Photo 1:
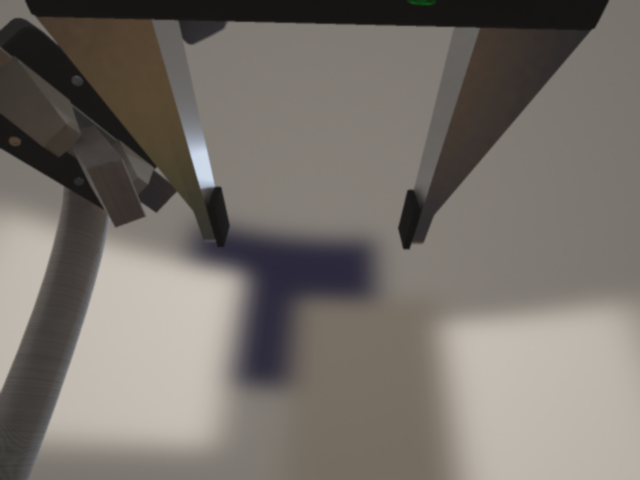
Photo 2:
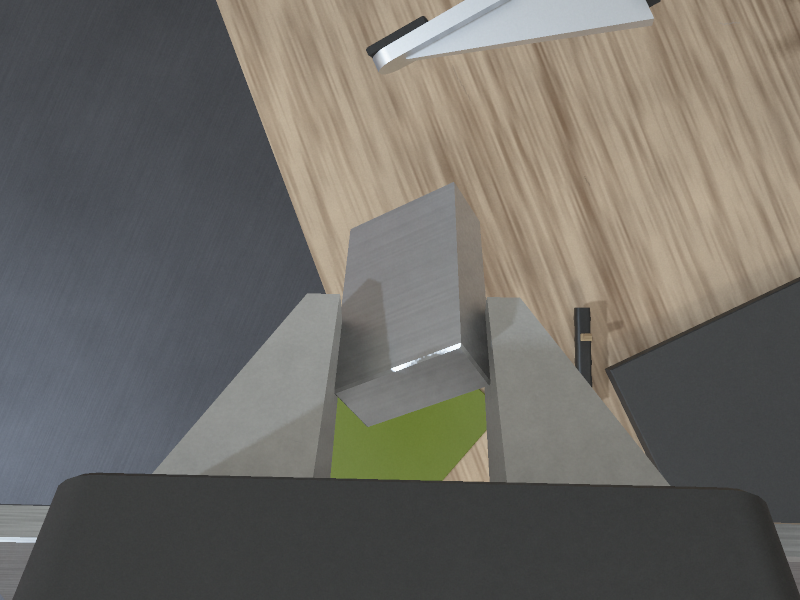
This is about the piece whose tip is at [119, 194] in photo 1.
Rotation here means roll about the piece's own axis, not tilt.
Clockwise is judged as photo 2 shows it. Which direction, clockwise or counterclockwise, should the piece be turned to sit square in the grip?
Clockwise
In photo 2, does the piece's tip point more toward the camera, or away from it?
Away
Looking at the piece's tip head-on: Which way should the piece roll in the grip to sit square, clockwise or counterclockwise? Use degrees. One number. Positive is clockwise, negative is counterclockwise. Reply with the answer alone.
-30.5
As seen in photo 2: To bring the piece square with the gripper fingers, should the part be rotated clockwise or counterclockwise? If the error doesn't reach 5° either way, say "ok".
Clockwise
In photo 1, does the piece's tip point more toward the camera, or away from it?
Toward
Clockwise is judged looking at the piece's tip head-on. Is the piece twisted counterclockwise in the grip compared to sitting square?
No
